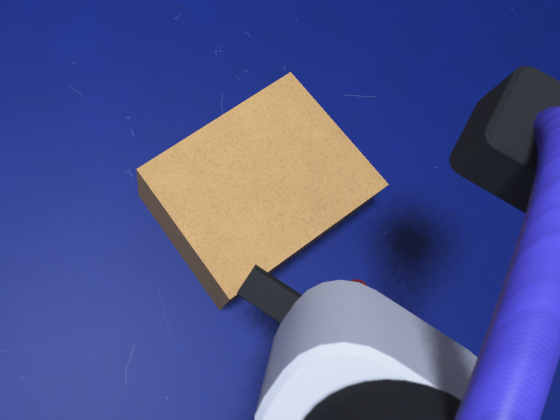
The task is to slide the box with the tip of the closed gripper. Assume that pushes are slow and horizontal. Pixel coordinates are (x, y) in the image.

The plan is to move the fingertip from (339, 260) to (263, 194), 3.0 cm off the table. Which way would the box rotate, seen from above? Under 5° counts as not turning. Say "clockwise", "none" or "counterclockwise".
none
